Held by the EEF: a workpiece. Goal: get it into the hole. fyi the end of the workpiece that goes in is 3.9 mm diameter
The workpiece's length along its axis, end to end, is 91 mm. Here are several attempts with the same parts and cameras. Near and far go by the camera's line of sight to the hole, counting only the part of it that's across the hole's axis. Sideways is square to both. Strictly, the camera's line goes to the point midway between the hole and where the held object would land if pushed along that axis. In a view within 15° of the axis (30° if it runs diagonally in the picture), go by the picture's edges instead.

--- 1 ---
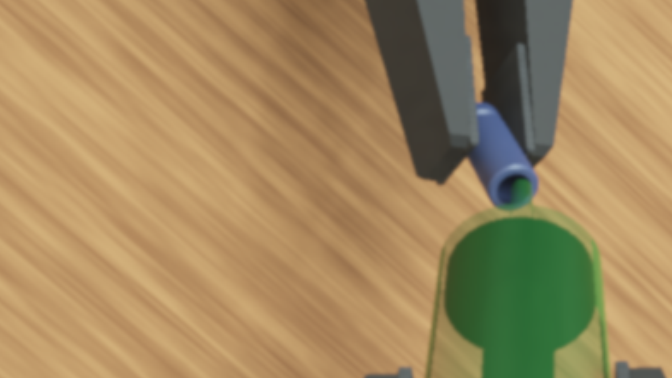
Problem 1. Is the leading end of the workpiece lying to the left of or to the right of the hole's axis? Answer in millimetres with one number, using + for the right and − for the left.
1
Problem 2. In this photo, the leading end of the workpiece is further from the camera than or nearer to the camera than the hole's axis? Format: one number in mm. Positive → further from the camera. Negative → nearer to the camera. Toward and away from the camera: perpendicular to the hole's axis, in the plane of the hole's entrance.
0
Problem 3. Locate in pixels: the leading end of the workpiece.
(522, 187)

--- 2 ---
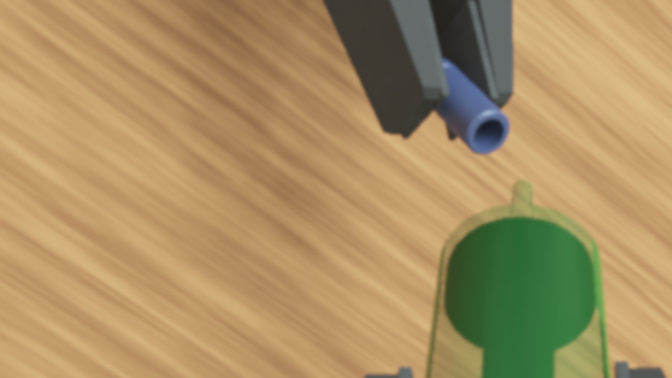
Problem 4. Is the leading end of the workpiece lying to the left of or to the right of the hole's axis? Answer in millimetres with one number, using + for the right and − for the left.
-2
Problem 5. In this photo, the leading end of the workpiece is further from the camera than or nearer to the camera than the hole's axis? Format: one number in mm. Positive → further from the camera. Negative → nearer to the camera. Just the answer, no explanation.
-2
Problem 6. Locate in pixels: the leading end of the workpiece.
(522, 187)
